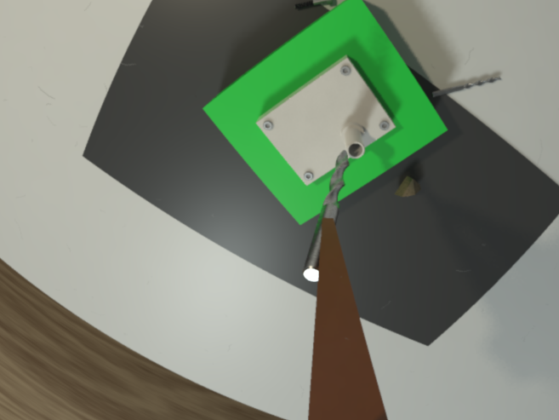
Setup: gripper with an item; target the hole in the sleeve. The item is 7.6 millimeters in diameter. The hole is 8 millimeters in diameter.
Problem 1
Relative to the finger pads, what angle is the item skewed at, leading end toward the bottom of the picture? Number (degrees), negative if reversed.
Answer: 0
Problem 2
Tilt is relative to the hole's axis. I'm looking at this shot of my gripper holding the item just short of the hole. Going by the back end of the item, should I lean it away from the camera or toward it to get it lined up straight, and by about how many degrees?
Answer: Toward the camera, 5°
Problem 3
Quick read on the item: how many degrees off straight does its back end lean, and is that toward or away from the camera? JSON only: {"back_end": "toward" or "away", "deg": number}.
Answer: {"back_end": "away", "deg": 5}
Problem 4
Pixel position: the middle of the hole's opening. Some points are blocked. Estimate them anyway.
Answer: (355, 150)
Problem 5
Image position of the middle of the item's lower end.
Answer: (344, 156)
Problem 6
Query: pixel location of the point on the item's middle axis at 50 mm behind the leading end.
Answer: (329, 211)
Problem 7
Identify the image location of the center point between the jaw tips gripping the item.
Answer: (326, 236)
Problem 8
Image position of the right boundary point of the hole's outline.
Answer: (362, 149)
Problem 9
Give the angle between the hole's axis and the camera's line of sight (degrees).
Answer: 22 deg
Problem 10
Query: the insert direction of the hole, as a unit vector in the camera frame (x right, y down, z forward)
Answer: [-0.02, -0.31, 0.95]
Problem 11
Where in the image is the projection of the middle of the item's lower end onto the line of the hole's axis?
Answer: (356, 155)
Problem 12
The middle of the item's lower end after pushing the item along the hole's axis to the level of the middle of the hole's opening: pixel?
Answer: (344, 151)
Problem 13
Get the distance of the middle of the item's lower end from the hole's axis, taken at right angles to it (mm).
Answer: 6.2 mm
